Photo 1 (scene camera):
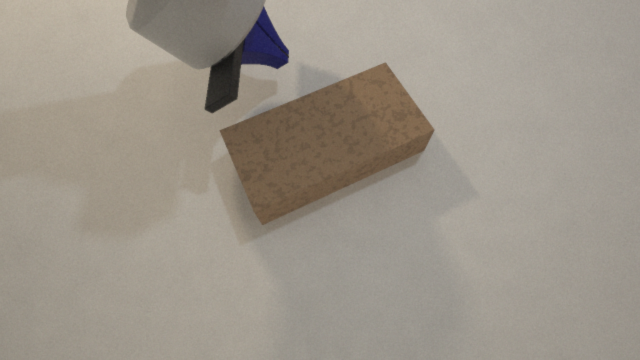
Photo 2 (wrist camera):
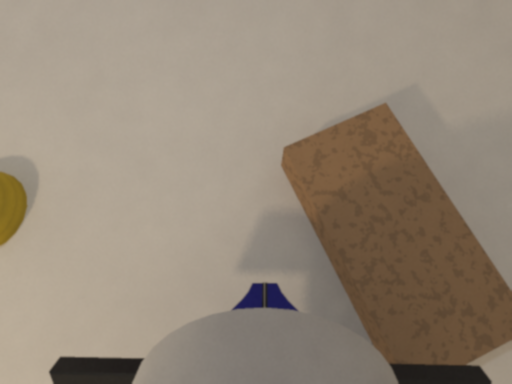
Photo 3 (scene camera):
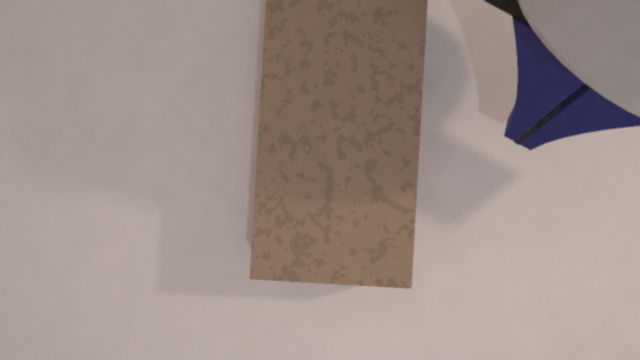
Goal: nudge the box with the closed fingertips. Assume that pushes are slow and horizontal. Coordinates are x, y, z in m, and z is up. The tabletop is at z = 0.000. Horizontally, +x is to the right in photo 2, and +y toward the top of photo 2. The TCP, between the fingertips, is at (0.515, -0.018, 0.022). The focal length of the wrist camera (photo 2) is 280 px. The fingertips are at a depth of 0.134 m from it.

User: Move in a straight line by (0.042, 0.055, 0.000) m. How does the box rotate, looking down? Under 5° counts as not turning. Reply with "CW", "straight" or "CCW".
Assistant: CW
